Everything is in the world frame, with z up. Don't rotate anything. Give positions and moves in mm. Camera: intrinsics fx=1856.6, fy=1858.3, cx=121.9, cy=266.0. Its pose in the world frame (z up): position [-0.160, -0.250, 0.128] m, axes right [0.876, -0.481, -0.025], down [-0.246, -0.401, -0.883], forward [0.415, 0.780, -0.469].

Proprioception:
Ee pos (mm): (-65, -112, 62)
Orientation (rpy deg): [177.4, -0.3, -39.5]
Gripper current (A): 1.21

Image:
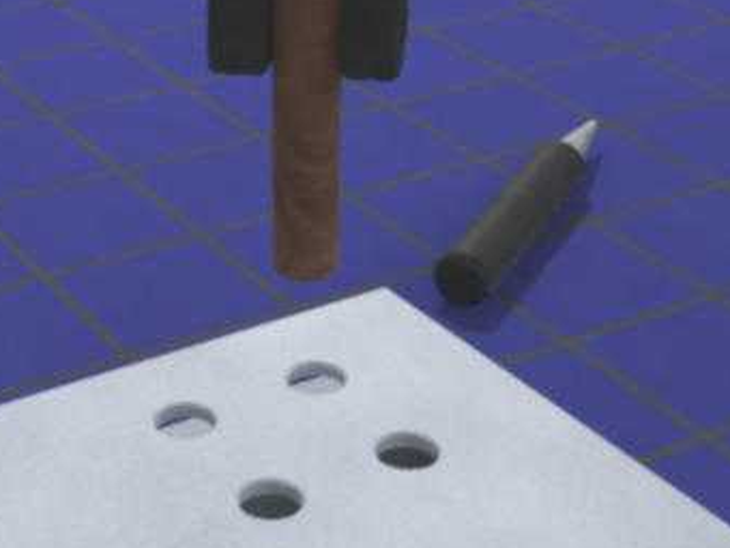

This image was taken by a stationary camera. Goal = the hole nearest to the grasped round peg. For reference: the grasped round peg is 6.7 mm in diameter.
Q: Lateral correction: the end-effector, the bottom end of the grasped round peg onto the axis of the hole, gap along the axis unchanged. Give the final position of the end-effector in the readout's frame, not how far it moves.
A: (-69, -112, 62)
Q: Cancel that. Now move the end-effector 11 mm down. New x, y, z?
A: (-65, -112, 51)
